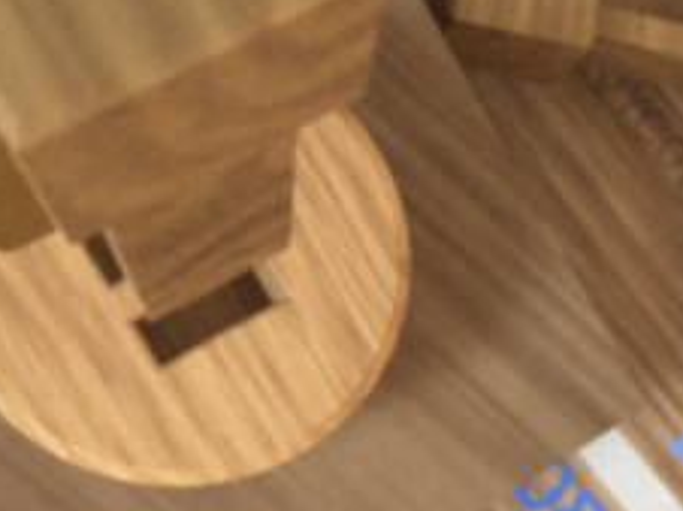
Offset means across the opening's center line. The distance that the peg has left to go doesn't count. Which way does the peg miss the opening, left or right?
left
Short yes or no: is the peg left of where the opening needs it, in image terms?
Yes
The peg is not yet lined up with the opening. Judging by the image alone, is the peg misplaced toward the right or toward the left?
Toward the left
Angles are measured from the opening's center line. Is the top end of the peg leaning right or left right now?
Left
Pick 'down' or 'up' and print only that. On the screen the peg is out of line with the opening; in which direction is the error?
up
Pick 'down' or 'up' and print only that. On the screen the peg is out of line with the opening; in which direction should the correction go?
down
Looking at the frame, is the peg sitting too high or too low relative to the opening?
Too high
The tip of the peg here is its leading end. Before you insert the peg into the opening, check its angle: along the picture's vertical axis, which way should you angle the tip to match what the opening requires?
Up
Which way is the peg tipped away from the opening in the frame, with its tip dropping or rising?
dropping
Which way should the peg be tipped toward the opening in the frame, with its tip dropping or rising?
rising
